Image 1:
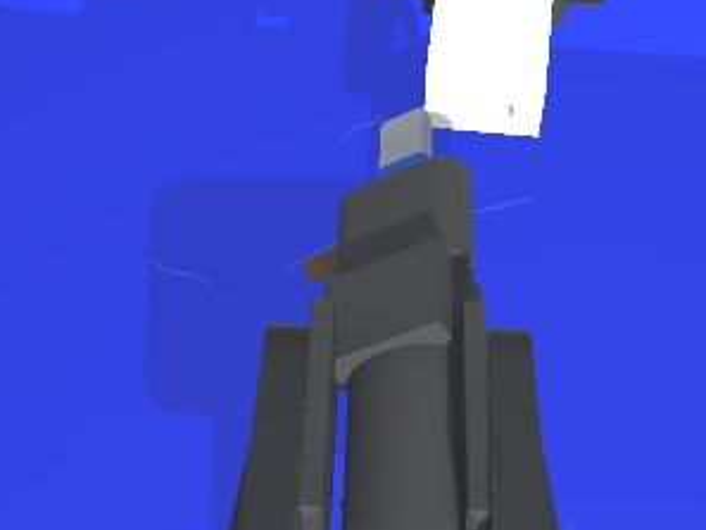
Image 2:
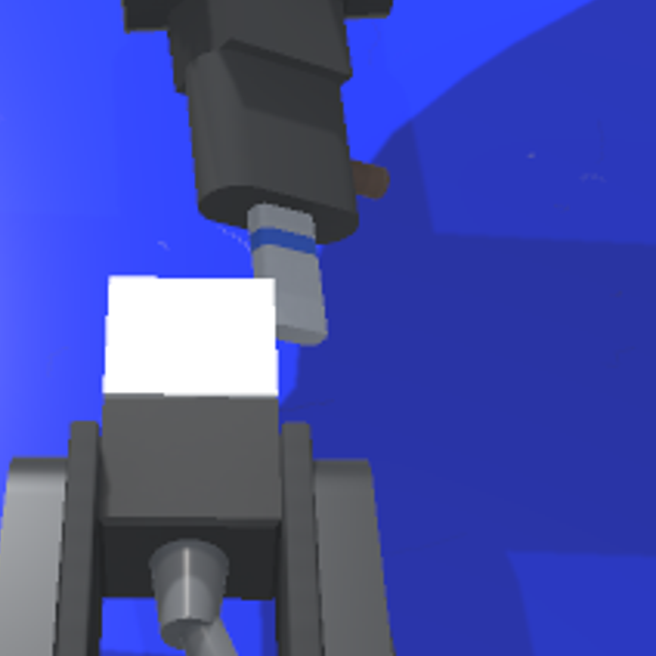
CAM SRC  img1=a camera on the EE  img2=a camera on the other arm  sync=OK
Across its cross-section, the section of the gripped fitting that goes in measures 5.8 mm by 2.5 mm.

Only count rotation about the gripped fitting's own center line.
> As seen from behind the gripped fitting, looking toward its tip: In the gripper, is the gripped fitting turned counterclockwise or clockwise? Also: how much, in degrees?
31 deg counterclockwise
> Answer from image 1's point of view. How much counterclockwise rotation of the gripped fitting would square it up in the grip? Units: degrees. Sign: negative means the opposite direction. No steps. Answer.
-31
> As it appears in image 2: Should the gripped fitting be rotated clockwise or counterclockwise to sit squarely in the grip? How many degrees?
31 deg counterclockwise
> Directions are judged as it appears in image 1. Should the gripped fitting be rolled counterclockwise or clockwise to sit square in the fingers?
Clockwise
